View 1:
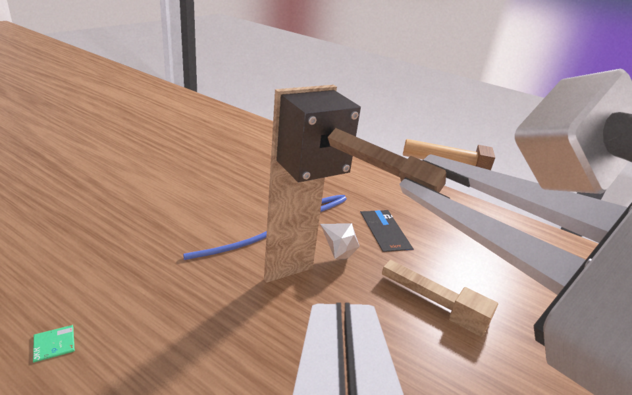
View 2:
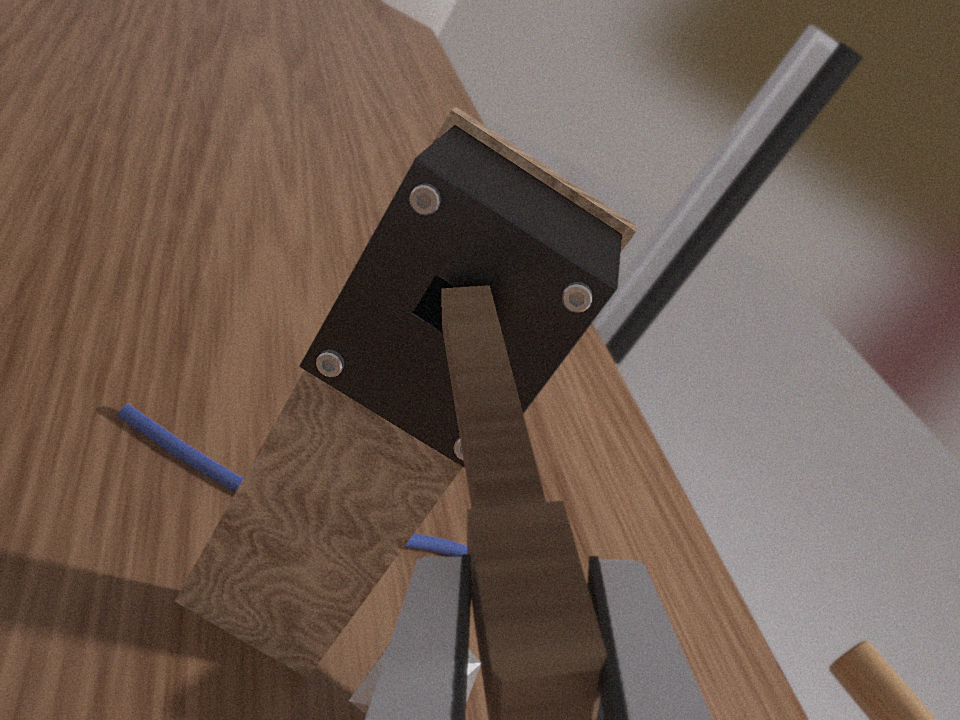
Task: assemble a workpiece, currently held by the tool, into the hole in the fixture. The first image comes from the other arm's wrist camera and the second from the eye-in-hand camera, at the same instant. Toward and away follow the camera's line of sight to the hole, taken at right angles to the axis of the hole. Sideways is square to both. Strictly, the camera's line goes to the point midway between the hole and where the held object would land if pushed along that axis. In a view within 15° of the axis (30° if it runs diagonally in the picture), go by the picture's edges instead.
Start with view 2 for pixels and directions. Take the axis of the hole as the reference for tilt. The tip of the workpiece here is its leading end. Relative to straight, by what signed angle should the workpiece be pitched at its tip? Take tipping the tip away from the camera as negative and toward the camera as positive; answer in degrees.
-2°
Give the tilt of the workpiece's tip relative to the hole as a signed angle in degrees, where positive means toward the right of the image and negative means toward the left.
-21°
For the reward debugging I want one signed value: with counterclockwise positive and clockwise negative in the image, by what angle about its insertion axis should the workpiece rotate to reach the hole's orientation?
-30°
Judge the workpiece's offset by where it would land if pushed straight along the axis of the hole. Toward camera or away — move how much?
3.4 mm away from the camera.
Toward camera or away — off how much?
3.4 mm toward the camera.
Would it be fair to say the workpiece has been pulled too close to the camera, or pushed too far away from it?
pulled
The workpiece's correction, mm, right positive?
-3.6 mm
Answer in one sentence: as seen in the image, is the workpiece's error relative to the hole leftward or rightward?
Its error is rightward.
